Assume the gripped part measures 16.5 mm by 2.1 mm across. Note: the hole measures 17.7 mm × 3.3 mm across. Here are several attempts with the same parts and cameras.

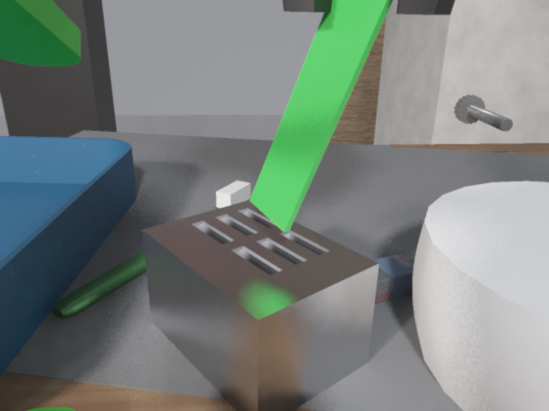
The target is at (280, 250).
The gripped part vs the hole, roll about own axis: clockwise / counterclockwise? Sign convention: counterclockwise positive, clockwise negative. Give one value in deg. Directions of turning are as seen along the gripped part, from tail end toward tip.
2
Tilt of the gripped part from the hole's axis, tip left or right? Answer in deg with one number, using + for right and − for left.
-20
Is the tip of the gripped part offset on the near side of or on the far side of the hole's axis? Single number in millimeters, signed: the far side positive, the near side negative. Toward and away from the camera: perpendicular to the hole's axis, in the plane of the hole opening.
-3
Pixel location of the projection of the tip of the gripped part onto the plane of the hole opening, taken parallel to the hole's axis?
(268, 254)
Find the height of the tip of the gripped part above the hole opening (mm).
13 mm

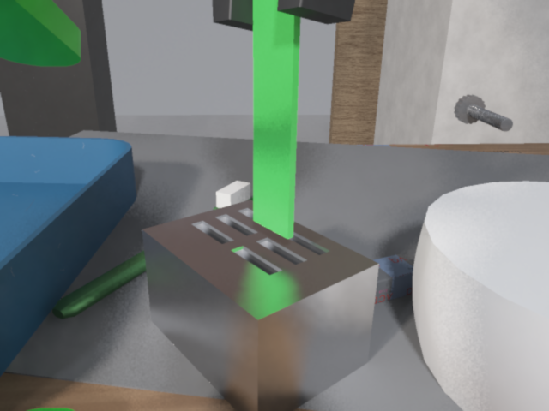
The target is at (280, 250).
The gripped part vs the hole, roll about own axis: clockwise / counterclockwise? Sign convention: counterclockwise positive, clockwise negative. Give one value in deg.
0
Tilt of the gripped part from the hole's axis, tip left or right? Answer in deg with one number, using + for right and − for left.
0
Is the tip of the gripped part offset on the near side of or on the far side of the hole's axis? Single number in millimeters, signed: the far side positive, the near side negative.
2
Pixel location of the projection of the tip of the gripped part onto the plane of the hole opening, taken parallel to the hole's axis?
(272, 248)
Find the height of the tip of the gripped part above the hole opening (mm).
7 mm

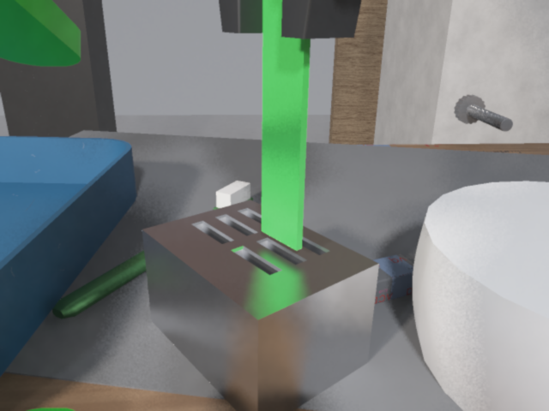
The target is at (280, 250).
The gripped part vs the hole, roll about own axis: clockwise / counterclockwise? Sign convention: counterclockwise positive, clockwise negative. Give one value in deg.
0
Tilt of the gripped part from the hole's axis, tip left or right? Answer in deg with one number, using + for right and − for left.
0
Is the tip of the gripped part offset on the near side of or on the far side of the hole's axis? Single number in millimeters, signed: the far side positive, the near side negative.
0
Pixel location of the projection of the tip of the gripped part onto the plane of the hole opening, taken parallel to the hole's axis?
(280, 250)
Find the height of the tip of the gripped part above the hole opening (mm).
4 mm

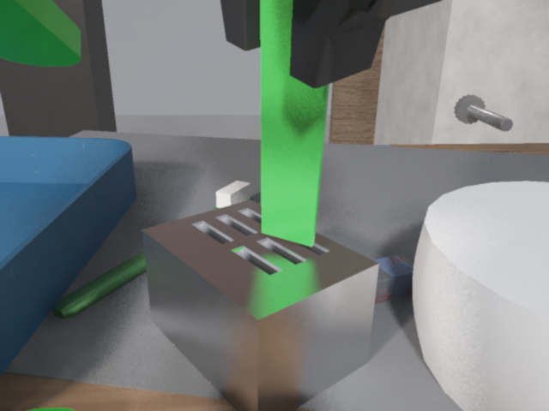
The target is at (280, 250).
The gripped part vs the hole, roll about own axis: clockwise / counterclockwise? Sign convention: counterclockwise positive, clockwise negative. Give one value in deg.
30
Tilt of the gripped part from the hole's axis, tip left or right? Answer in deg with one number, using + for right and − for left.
-1
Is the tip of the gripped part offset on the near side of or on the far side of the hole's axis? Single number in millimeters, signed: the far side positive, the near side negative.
2
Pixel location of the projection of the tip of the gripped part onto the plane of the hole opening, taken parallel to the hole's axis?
(287, 248)
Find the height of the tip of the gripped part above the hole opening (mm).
4 mm

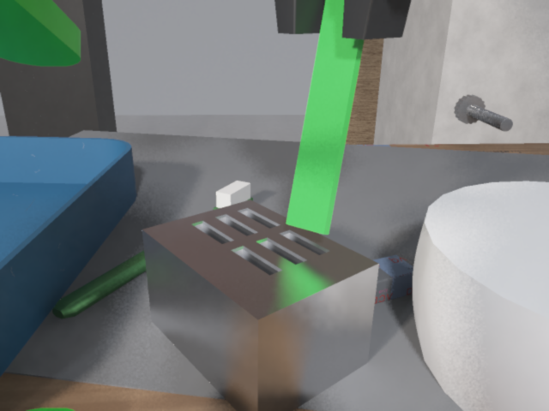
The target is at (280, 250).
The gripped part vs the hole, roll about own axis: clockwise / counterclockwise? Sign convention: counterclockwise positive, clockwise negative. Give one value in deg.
0
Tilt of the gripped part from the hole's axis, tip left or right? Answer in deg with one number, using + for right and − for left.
-8
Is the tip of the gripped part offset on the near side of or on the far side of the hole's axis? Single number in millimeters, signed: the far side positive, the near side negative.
2
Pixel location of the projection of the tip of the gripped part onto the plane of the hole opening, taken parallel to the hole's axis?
(305, 248)
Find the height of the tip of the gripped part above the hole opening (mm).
7 mm

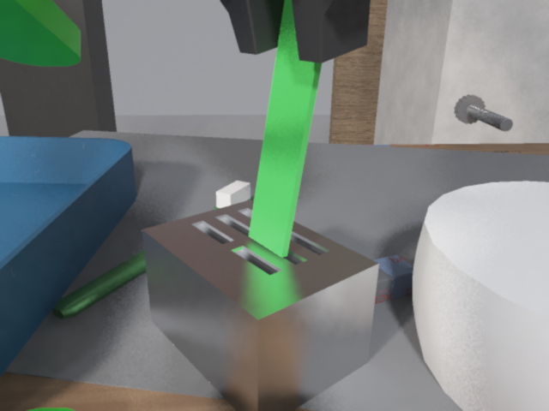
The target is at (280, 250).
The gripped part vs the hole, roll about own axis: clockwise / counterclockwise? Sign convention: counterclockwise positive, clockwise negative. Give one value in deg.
0
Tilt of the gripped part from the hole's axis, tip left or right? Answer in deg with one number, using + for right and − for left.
-8
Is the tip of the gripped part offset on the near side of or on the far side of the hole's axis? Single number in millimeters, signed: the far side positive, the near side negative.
2
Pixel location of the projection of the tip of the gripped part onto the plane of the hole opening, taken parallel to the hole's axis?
(267, 247)
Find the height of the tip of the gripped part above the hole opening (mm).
1 mm

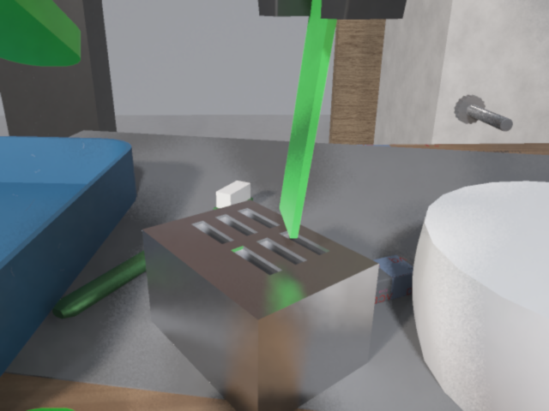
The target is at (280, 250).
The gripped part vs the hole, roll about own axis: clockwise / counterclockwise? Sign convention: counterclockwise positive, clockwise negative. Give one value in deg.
-28
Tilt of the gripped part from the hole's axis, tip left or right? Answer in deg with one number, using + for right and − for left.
-7
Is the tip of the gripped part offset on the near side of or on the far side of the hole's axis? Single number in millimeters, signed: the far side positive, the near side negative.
1
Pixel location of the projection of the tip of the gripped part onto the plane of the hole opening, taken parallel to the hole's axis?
(287, 249)
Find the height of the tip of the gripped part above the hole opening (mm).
9 mm

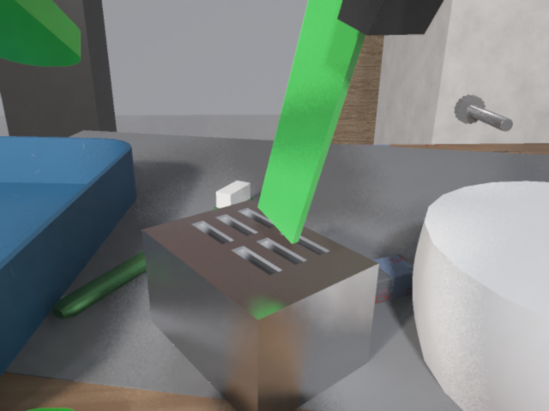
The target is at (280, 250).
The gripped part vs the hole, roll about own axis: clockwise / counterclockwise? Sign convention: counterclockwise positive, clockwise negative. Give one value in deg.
-2
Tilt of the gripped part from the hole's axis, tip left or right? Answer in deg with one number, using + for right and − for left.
-12
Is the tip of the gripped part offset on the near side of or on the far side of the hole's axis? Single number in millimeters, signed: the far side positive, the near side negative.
-11
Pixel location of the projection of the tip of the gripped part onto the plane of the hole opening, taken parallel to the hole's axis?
(276, 268)
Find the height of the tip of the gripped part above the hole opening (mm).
14 mm
